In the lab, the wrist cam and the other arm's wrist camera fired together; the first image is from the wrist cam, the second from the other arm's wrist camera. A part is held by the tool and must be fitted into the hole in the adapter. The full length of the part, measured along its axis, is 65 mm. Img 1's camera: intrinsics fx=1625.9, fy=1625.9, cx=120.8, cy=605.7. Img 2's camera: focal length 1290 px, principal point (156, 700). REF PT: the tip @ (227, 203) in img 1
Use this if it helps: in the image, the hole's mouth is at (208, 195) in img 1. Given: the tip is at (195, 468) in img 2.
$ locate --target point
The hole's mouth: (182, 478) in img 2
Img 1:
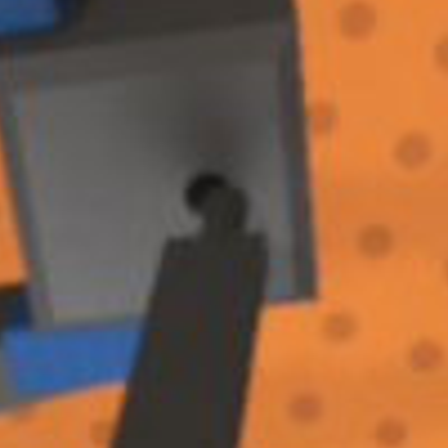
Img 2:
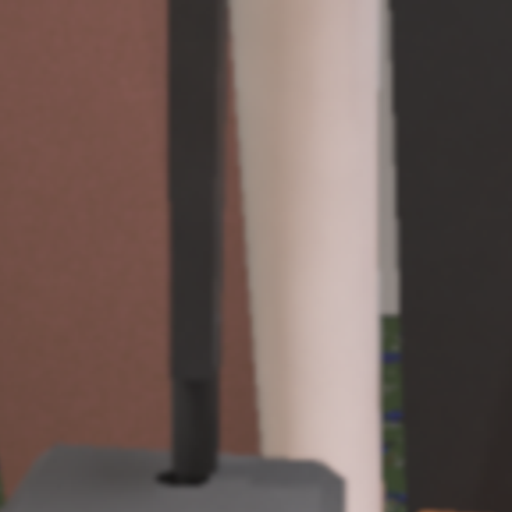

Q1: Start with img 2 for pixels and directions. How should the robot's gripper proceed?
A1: Swing the part's back end 7° further from the camera, pivoting on its tip. Move the part 0.9 mm to the left and 1.5 mm nearer to the camera. Then guide it straight in.
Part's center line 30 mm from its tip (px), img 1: (187, 393)
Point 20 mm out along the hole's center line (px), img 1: (214, 314)
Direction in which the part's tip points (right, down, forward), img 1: [0.15, -0.63, 0.76]
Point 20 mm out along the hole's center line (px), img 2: (192, 196)
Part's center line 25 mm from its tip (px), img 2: (198, 115)
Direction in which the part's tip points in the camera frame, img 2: [0.01, 0.81, 0.59]
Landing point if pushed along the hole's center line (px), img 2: (195, 472)
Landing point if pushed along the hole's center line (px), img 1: (227, 201)
